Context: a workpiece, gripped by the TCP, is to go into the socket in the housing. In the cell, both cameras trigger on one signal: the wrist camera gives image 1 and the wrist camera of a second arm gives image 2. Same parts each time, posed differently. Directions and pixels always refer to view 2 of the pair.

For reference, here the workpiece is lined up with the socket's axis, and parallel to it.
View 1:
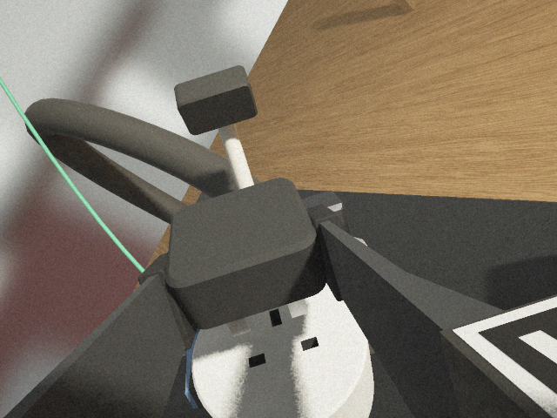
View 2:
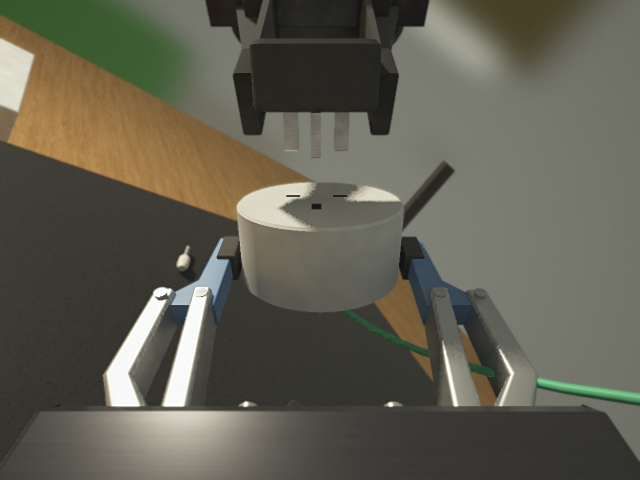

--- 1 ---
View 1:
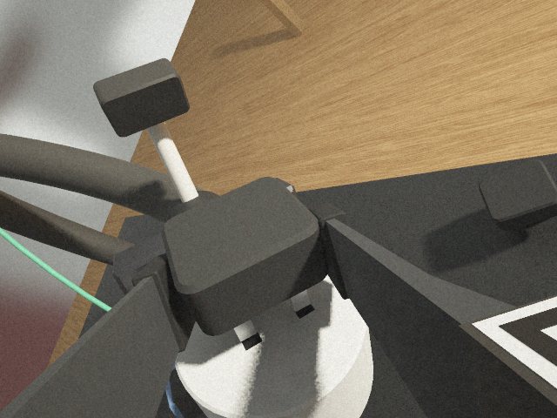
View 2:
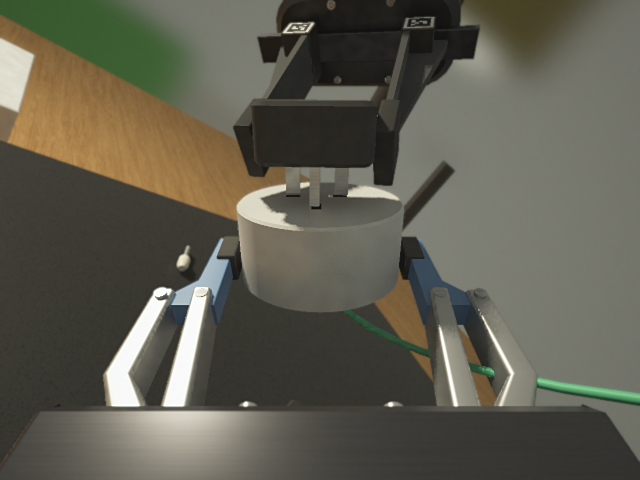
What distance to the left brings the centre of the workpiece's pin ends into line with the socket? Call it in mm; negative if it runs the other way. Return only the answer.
0
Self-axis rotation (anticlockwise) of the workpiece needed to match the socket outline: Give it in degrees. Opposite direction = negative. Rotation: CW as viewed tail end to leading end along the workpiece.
3
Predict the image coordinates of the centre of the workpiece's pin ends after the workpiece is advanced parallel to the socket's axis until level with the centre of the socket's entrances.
(316, 202)
